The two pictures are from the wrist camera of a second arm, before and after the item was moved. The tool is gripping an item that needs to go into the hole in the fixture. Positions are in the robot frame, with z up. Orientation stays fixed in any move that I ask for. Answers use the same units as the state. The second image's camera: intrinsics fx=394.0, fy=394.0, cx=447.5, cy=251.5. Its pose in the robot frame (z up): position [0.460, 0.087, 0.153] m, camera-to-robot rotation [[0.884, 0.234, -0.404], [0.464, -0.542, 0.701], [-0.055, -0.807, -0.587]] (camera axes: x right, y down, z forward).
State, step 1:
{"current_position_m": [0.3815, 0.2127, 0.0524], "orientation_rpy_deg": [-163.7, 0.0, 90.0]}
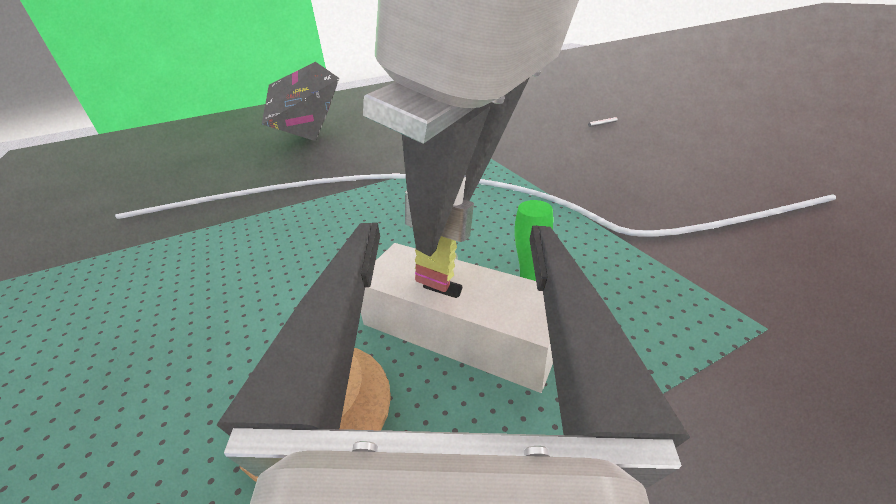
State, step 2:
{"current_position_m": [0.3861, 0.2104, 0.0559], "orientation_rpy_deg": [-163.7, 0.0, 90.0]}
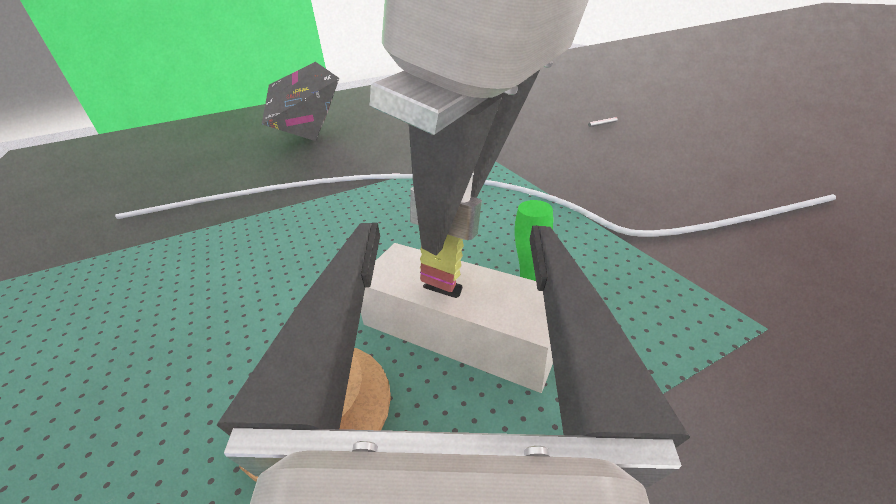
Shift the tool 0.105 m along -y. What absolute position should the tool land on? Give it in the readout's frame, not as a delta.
[0.3861, 0.1054, 0.0559]
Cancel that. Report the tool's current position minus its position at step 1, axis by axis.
[0.0046, -0.0023, 0.0035]
